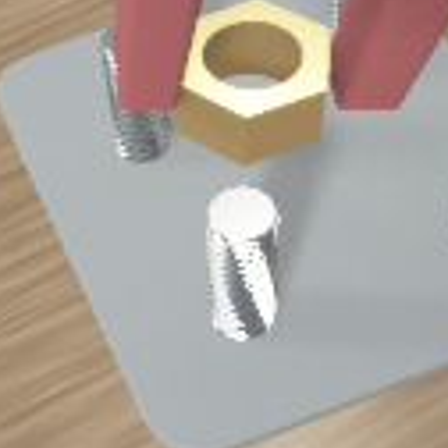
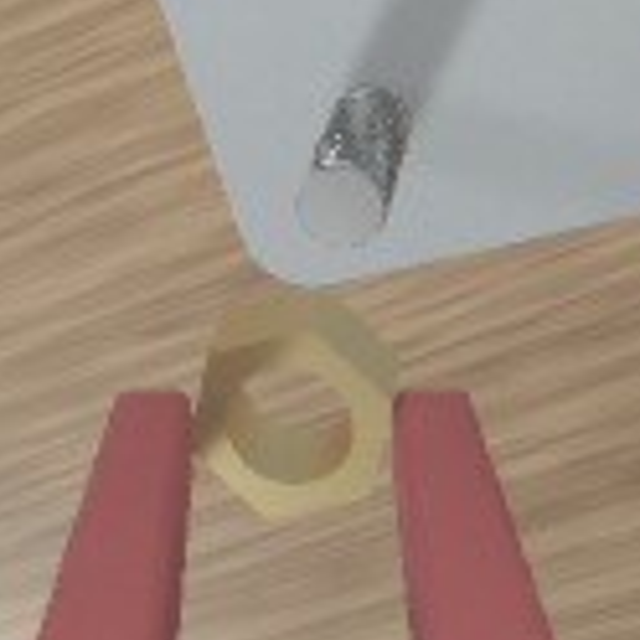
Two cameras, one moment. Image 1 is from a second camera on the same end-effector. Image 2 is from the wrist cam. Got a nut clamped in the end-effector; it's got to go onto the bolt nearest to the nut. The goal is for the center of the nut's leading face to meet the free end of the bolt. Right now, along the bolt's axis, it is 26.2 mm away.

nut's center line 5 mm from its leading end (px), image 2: [294, 404]
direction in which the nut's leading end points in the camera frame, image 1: [0.14, 0.62, 0.77]
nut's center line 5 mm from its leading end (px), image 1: [250, 77]
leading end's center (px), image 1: [248, 108]
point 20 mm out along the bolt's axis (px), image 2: [310, 292]
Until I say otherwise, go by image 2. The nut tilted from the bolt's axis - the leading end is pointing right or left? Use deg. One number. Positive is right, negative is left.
-2
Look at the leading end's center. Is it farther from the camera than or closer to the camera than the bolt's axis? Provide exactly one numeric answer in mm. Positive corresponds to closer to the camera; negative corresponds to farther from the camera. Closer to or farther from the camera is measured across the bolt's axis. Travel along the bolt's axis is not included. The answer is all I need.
-5
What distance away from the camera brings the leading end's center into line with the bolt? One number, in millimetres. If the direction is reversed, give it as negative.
-5
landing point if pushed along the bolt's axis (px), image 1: [248, 241]
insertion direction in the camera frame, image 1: [0.18, 0.62, 0.77]
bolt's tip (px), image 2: [340, 207]
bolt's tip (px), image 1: [241, 212]
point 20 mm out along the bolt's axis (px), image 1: [241, 113]
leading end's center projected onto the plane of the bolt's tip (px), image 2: [342, 250]
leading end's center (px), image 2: [301, 374]
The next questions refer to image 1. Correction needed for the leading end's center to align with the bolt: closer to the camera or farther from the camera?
farther
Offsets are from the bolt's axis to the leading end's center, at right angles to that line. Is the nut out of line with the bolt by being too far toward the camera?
Yes
